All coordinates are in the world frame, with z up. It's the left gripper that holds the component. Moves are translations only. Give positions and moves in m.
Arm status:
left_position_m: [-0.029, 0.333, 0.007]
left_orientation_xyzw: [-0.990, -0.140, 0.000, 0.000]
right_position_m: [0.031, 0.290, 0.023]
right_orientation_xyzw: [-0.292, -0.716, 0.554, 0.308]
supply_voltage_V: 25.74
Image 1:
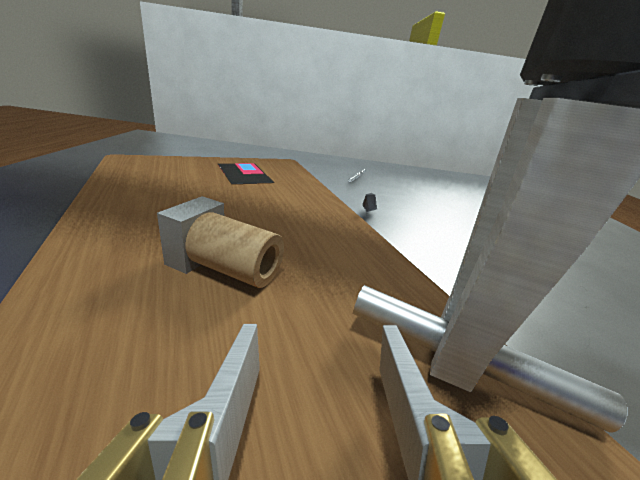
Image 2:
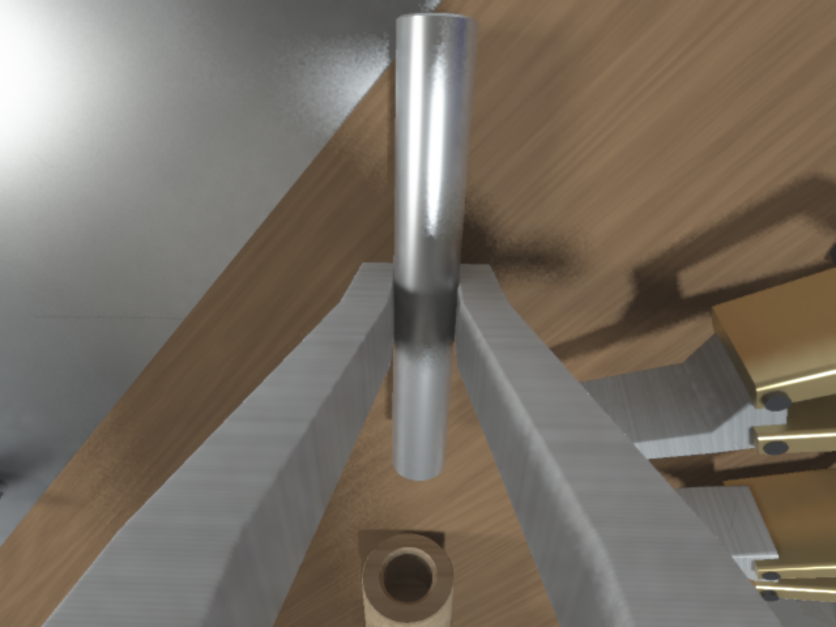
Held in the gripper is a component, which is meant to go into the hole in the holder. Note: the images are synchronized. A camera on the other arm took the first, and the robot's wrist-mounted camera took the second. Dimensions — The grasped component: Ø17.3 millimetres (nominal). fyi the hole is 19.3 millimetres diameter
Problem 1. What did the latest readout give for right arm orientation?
[-0.292, -0.716, 0.554, 0.308]
